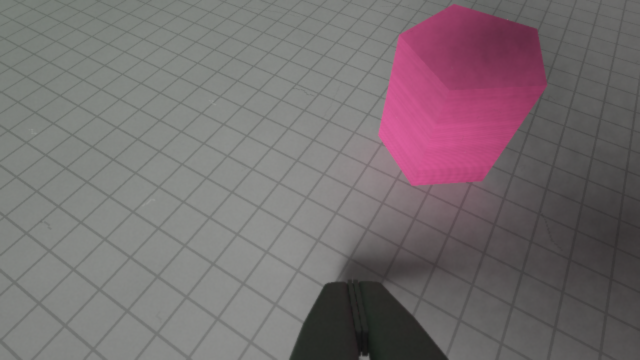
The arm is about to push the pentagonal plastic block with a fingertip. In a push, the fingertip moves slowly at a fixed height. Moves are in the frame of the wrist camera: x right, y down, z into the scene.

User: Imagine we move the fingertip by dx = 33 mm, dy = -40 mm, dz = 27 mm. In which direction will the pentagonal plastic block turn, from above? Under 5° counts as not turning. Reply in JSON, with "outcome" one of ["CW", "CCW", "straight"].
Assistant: {"outcome": "straight"}
